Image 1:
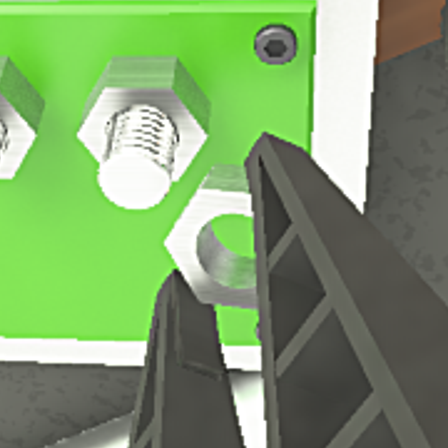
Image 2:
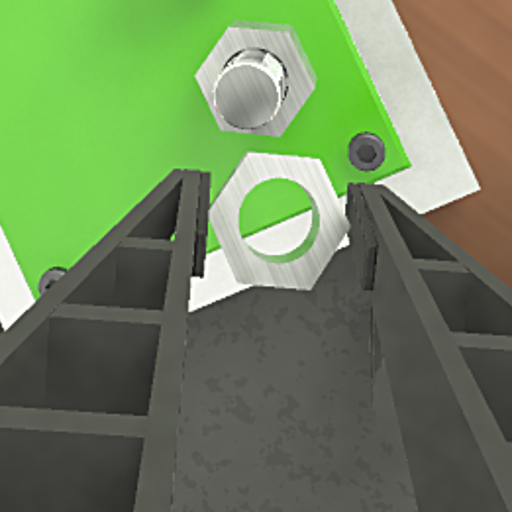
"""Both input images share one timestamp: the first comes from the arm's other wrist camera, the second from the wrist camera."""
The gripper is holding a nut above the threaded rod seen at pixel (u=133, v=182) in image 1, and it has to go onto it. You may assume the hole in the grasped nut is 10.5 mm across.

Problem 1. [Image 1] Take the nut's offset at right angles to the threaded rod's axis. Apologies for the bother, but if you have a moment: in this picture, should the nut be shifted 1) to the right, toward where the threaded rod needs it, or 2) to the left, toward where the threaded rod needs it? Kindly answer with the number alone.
2

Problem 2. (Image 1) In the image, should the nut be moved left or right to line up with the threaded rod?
Left

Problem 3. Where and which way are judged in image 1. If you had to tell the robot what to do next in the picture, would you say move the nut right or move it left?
I'd say move it left.

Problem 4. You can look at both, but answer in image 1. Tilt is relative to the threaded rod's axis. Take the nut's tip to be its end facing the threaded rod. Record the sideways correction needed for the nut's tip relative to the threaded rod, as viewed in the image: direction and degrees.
Left, 11°

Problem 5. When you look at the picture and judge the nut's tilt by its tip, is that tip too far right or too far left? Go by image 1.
The tip is too far right.

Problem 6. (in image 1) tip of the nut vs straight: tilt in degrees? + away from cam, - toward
+13°

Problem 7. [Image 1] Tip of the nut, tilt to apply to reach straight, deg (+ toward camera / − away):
13°

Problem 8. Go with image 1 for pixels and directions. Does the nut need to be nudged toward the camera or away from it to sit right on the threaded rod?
Toward it

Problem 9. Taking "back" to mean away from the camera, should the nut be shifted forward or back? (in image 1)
forward

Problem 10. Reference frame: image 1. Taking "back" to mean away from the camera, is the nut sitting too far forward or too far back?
too far back
